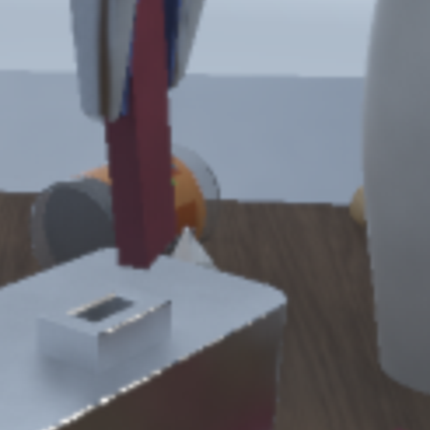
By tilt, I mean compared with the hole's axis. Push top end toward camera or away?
away
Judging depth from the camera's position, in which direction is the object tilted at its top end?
Toward the camera's position
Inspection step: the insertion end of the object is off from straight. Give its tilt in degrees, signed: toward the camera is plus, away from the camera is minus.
-8°
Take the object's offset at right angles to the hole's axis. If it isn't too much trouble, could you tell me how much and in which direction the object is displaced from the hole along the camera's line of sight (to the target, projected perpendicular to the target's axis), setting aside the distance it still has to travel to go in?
17 mm toward the camera
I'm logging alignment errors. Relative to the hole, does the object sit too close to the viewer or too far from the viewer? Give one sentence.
It sits too close to the viewer.
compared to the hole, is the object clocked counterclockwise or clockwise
counterclockwise
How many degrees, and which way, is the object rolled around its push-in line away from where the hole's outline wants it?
14° counterclockwise.
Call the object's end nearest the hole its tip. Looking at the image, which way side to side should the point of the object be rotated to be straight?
Left
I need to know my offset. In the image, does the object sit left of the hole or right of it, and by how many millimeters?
Right of it, 9 mm
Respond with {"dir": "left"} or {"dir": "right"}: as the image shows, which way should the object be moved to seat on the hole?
{"dir": "left"}
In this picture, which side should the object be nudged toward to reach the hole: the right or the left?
It should be nudged toward the left.
